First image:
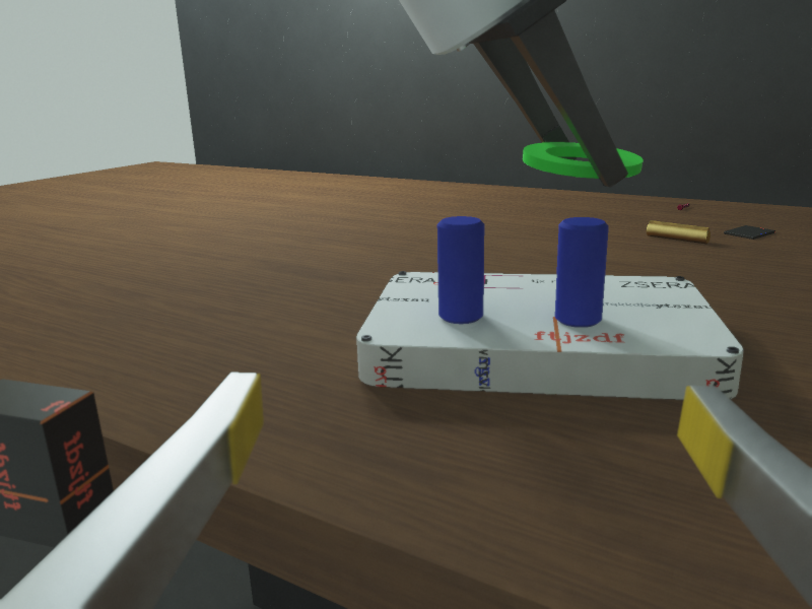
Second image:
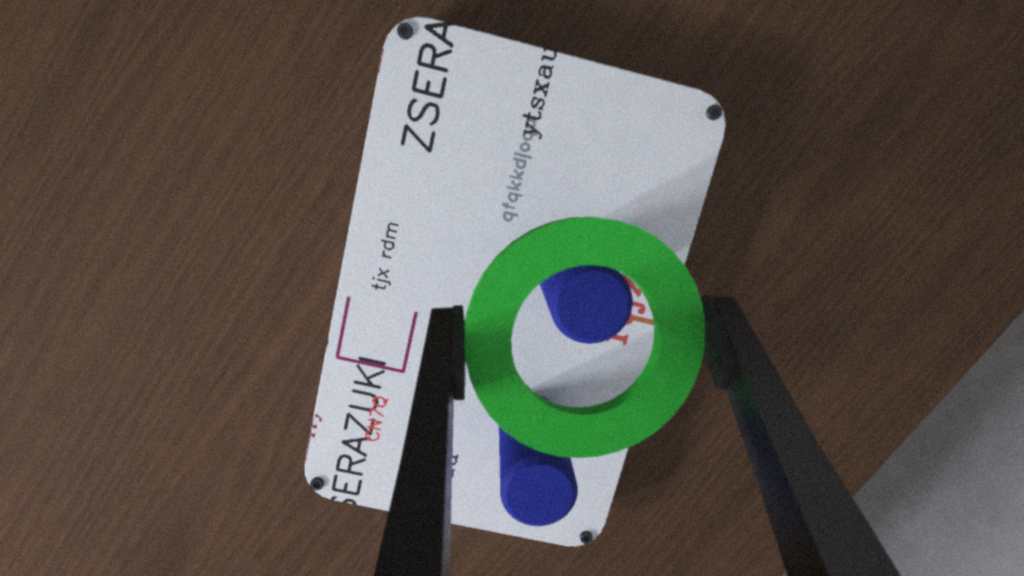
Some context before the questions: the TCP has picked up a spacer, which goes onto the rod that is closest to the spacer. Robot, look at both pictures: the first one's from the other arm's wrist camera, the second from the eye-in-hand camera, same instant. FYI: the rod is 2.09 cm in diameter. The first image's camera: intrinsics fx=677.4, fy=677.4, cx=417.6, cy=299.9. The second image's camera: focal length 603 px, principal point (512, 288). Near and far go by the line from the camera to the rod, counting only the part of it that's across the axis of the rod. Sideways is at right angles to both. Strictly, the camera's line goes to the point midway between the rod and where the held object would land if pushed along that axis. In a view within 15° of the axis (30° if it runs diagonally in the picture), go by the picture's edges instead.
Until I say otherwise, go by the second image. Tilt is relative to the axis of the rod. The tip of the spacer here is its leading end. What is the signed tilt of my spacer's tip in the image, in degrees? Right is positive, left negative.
-6°

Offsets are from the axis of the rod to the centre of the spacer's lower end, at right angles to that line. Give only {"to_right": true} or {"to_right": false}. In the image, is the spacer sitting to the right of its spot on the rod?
{"to_right": false}

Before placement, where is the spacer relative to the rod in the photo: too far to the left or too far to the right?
It's too far to the left.
